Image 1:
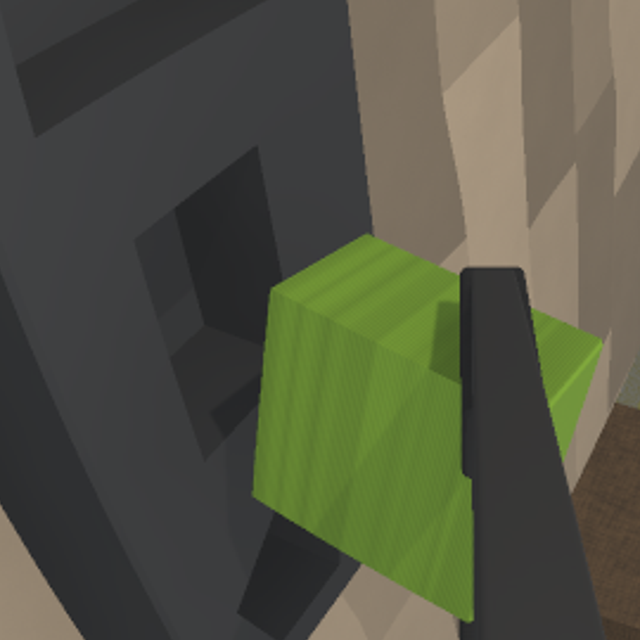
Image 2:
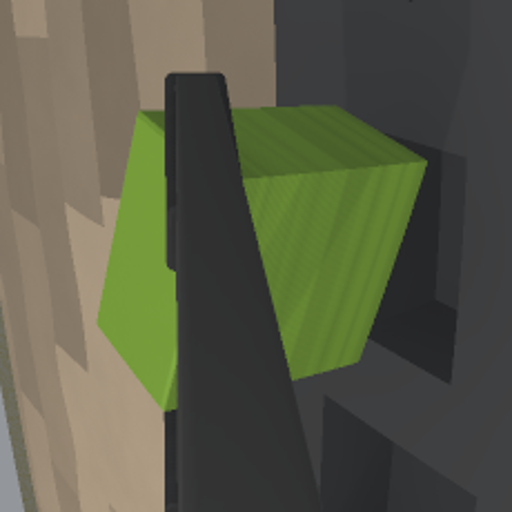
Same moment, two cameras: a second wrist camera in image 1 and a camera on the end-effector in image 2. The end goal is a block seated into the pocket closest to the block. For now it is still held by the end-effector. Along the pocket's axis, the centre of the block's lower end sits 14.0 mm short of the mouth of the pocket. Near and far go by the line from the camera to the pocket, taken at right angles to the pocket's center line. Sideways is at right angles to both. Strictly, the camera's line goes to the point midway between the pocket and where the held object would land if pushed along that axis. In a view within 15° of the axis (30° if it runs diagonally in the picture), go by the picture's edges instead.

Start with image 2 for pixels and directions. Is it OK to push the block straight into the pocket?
No. Swing the block's tail end 5.6° down in the image and 7.3° away from the camera, pivoting on its leading end. Twist it 12.6° counterclockwise, as seen from its tail end. Shift the block 7.1 mm down in the image and 3.4 mm away from the camera. Then guide it straight in.
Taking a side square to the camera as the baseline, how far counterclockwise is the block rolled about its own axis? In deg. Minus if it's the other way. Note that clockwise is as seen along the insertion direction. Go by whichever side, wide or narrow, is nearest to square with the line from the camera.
-35.4
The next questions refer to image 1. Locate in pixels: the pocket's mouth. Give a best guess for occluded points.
(227, 308)
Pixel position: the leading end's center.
(304, 366)
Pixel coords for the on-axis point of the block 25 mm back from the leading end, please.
(434, 435)
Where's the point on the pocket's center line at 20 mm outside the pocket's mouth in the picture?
(326, 342)
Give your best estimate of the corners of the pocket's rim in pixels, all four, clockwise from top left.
(133, 239), (257, 144), (299, 359), (204, 461)
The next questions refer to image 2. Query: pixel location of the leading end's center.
(350, 234)
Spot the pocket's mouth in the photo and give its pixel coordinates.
(406, 254)
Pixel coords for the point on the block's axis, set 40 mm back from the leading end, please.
(164, 261)
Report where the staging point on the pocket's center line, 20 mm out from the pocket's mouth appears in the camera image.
(326, 282)
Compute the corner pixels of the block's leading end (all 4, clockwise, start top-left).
(339, 109), (426, 162), (359, 356), (287, 291)
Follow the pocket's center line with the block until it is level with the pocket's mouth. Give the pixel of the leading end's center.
(406, 216)
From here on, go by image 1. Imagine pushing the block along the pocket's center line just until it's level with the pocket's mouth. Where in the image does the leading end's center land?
(238, 342)
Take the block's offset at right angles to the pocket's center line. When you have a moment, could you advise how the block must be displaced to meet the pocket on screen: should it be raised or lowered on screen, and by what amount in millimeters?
Raised, 4.8 mm
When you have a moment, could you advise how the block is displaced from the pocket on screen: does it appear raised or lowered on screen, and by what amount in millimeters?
Lowered, 4.8 mm
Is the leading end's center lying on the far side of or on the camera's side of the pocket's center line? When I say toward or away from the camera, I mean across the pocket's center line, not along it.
Far side
